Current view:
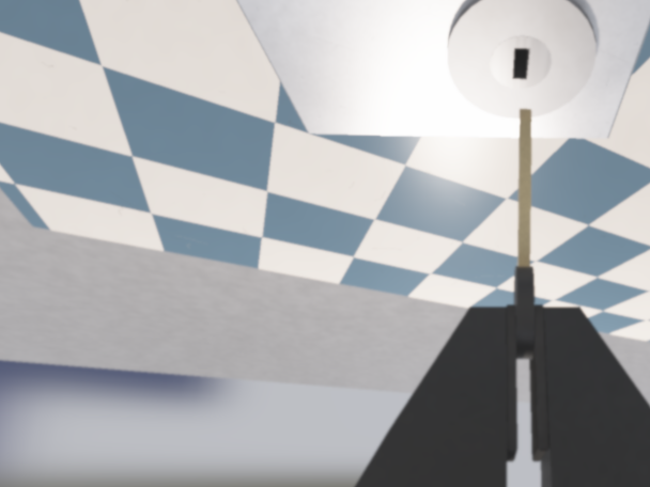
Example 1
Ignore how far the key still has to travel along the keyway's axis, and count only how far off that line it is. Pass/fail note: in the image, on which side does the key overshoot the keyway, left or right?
Right
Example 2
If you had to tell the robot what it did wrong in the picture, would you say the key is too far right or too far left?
I'd say it's too far right.
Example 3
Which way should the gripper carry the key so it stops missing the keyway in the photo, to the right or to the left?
It should carry it to the left.
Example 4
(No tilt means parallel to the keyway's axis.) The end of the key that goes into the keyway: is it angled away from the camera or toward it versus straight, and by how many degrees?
Toward the camera, 20.3°
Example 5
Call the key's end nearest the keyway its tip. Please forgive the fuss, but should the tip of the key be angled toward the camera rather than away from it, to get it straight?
No
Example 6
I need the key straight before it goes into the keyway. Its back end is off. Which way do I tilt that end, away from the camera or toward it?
Toward the camera.
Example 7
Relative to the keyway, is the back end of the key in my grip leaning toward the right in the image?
No
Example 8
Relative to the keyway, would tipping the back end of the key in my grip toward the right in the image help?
Yes
